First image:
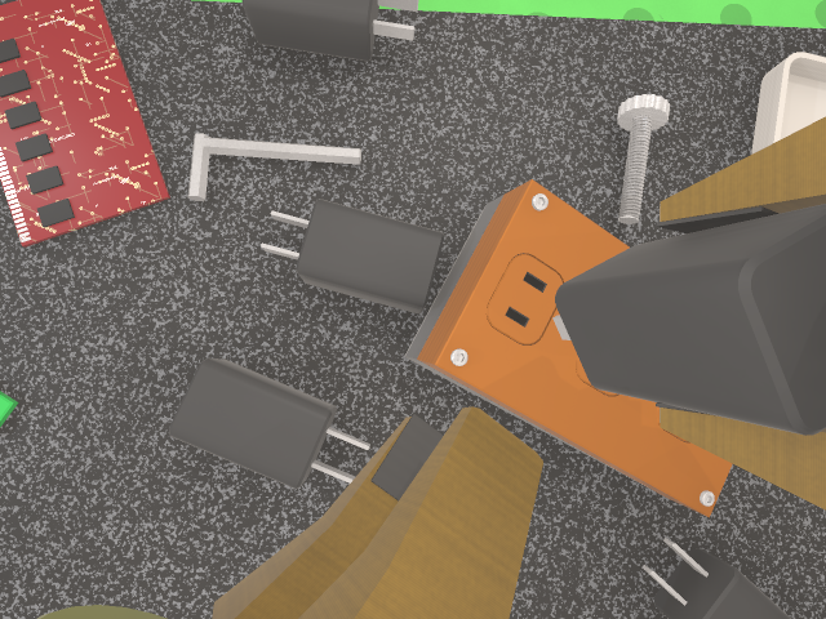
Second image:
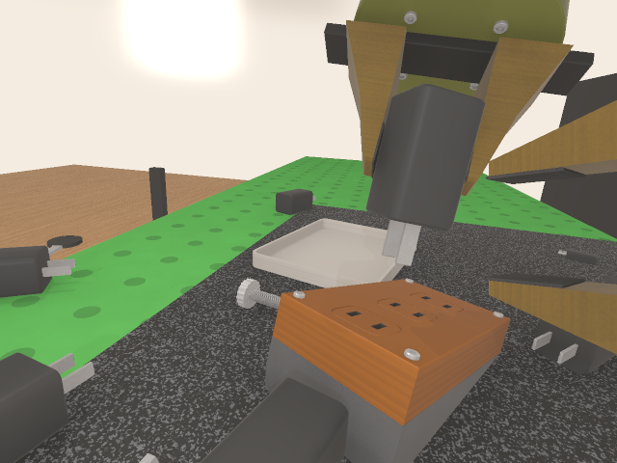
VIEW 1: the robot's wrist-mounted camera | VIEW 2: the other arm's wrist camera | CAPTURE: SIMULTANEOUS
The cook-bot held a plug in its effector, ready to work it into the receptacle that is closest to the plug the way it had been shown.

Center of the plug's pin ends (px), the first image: (578, 316)
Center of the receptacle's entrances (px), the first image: (526, 299)
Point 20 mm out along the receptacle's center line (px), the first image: (561, 297)
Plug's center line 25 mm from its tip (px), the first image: (645, 316)
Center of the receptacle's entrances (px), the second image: (366, 319)
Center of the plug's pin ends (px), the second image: (395, 260)
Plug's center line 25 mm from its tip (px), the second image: (410, 199)
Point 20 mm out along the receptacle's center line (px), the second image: (377, 273)
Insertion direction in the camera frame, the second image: [-0.21, 0.97, 0.14]
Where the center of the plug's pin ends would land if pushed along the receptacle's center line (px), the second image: (379, 323)
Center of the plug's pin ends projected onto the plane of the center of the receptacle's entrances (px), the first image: (528, 316)

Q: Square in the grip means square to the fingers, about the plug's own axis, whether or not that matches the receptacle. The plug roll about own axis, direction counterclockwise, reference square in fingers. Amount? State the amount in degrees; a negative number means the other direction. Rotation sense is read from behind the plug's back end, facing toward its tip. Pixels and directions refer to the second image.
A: 26.2

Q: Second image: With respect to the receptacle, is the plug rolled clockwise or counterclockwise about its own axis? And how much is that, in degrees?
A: 34.7° clockwise
